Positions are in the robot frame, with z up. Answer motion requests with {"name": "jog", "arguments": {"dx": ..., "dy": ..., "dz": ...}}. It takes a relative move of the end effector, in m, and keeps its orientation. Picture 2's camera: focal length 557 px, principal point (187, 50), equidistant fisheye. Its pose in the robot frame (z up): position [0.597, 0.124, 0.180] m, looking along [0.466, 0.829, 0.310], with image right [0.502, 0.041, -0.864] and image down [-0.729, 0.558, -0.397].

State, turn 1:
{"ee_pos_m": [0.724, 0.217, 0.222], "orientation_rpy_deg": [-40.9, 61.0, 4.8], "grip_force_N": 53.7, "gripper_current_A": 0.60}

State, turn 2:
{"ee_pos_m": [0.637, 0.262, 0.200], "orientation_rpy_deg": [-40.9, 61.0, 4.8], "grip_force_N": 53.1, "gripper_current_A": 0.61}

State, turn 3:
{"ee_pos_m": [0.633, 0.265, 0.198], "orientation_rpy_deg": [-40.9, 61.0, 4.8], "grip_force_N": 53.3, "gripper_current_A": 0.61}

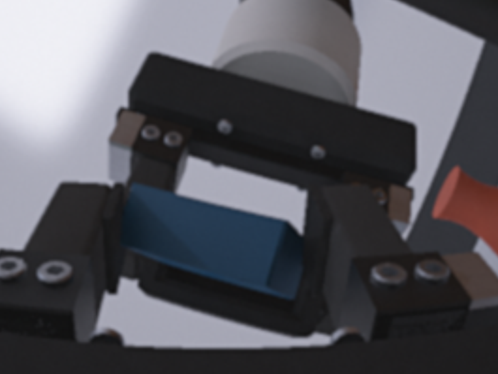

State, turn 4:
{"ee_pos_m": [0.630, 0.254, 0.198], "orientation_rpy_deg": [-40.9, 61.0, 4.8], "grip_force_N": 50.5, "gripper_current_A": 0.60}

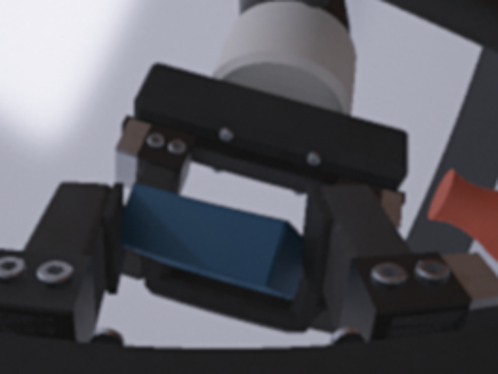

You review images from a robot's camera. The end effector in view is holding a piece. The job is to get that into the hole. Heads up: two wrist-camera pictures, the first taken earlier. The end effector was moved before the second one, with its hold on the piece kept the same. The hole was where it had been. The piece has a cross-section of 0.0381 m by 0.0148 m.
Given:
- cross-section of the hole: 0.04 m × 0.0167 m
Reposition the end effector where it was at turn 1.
{"name": "jog", "arguments": {"dx": 0.094, "dy": -0.037, "dz": 0.024}}
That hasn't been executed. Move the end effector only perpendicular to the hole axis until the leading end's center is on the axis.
{"name": "jog", "arguments": {"dx": 0.001, "dy": 0.000, "dz": -0.003}}
